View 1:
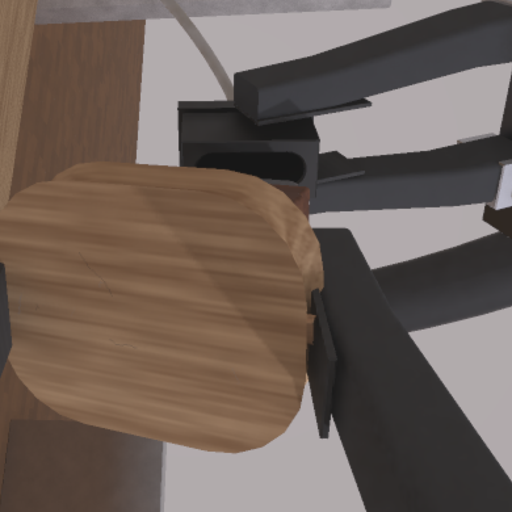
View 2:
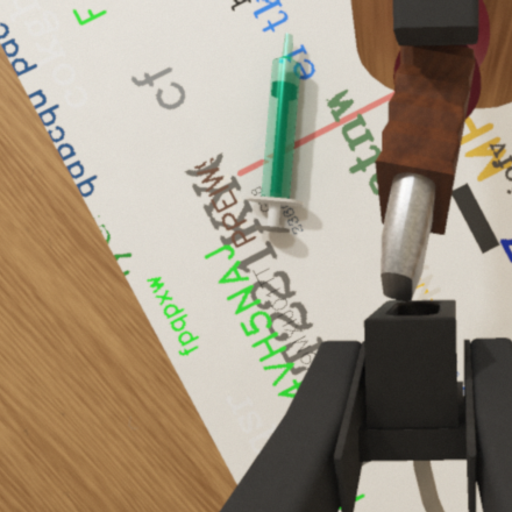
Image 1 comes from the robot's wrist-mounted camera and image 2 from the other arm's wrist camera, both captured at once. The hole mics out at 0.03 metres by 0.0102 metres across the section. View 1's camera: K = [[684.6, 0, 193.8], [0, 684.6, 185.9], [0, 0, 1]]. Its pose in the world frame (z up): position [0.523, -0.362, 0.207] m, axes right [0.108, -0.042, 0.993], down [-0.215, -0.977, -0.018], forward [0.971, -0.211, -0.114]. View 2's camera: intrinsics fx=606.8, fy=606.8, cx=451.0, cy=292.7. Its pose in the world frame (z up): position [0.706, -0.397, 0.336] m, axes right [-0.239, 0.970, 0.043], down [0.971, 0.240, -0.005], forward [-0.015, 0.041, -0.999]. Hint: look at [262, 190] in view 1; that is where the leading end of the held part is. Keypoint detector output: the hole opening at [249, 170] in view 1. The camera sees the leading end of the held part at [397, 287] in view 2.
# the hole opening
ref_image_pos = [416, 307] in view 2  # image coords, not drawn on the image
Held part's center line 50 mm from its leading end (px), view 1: [197, 257]
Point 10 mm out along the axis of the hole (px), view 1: [252, 187]
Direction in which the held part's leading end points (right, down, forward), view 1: [0.36, -0.27, 0.89]
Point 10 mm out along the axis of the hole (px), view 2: [415, 262]
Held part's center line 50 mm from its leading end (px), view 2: [436, 90]
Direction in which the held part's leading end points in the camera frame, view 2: [-0.16, 0.95, -0.27]
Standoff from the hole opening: 5 mm
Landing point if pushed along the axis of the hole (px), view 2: [397, 309]
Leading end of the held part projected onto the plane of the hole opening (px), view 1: [261, 182]

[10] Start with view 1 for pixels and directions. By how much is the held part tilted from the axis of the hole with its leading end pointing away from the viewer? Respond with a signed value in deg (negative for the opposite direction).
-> 14

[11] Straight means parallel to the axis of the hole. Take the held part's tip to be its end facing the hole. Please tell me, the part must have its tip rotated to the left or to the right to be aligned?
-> To the left.

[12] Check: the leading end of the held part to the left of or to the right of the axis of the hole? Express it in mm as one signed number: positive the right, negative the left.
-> 3

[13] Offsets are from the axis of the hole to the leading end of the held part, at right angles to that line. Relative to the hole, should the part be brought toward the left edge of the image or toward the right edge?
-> It should be brought toward the left edge.

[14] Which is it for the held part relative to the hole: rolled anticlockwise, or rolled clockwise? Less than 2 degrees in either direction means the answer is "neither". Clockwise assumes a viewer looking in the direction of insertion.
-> Anticlockwise

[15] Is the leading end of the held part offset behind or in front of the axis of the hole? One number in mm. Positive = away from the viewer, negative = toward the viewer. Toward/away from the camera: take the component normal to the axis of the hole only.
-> 4

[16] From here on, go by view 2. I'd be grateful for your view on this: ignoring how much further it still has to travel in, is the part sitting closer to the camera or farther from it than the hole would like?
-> closer

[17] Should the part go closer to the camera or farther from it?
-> Farther

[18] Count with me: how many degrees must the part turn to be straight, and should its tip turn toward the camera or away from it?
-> 20 degrees, away from the camera.

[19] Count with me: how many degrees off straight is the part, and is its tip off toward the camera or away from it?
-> 20 degrees, toward the camera.
